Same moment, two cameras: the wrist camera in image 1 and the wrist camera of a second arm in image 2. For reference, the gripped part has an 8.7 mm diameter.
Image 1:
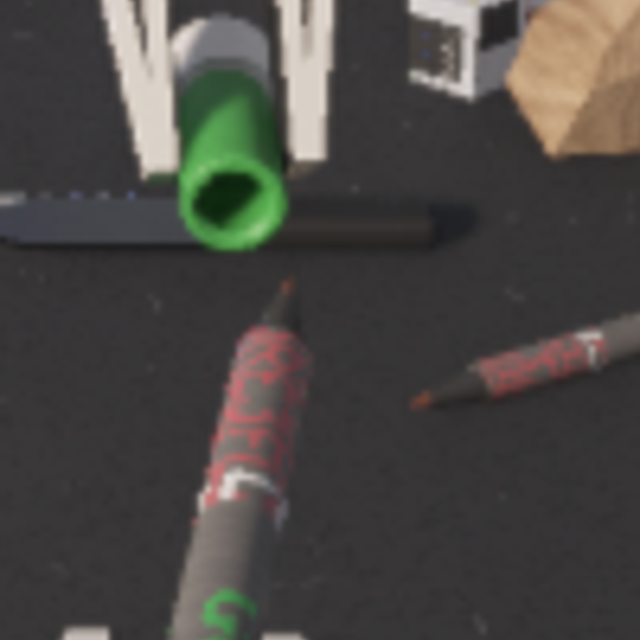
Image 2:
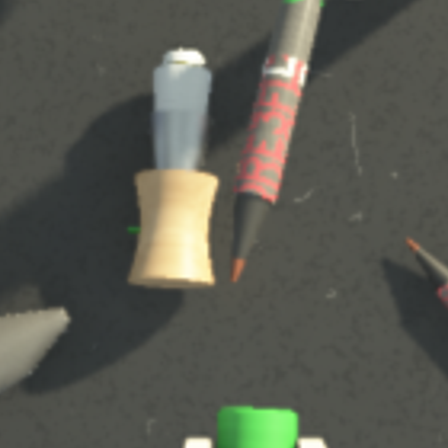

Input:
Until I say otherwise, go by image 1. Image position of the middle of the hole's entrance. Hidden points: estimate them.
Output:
(234, 205)

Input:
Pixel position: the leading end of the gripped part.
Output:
(289, 281)

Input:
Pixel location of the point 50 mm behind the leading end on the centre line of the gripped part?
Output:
(234, 550)

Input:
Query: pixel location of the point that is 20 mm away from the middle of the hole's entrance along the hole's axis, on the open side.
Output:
(242, 281)

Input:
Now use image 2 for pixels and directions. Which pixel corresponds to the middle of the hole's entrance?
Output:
(257, 410)

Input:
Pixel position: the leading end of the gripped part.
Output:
(233, 281)

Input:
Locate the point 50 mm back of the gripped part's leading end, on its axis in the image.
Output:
(288, 54)

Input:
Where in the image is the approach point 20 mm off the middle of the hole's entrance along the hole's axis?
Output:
(261, 303)

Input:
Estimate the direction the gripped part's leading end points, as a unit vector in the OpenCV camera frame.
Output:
[-0.24, 0.90, -0.36]

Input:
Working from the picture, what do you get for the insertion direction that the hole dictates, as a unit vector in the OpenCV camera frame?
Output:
[-0.05, 0.94, -0.34]

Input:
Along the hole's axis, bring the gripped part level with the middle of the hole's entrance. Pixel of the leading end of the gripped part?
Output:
(226, 408)

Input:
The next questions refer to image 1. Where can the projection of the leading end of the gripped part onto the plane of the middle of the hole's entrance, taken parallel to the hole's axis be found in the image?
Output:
(276, 191)

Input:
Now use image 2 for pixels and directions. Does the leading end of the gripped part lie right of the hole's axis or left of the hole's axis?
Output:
left

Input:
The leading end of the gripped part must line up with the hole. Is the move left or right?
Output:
right

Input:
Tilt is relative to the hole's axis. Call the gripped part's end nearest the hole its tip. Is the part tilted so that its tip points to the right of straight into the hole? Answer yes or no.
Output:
no

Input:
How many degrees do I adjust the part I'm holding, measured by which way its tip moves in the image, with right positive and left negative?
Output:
10.7°

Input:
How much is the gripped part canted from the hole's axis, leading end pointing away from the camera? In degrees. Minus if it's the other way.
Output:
-1.7

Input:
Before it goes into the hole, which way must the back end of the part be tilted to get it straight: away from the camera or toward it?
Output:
The back end must be tilted 1.7° toward the camera.
